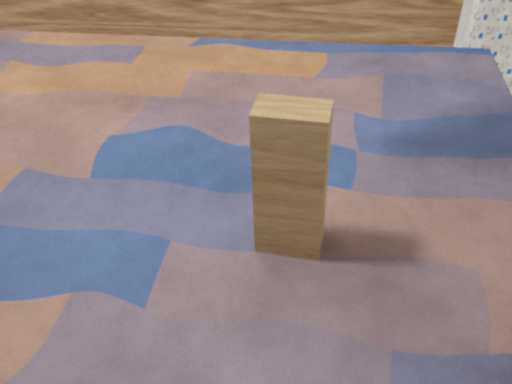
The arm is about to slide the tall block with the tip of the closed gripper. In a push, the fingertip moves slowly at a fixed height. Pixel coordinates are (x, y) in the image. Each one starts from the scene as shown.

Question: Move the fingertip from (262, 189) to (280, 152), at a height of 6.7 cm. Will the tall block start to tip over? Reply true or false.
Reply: true

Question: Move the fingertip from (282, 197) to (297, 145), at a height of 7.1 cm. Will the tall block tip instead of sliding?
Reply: Yes.
